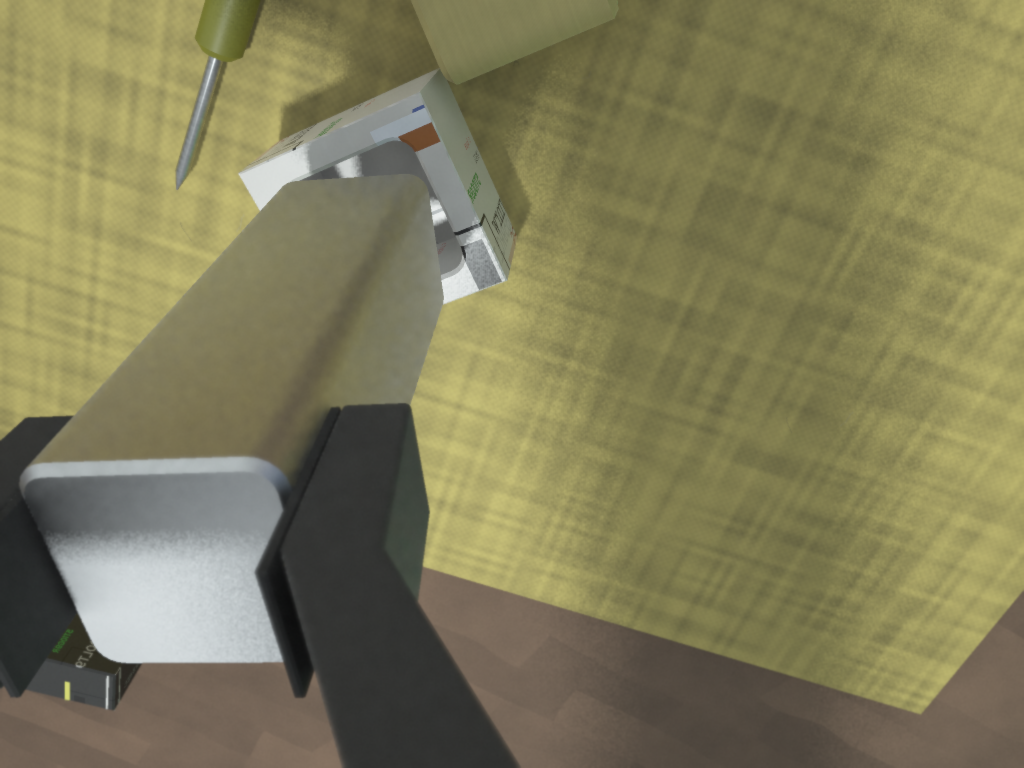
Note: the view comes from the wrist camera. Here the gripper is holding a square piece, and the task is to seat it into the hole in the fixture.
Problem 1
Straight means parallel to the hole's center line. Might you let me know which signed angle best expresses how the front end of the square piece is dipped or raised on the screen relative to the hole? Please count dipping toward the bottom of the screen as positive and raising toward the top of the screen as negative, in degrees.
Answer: -2°

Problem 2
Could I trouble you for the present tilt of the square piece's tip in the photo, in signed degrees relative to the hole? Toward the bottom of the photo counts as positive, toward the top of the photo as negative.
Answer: -2°

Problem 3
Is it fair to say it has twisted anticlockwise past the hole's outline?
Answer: No

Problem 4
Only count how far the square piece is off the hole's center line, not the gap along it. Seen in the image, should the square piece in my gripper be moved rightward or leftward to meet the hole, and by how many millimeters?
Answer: Leftward, 1.3 mm

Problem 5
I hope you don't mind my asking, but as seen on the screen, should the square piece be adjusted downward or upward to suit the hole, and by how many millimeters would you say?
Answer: Downward, 1.2 mm

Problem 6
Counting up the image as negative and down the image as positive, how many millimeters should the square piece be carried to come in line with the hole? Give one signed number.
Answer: +1.2 mm

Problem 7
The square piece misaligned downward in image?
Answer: No
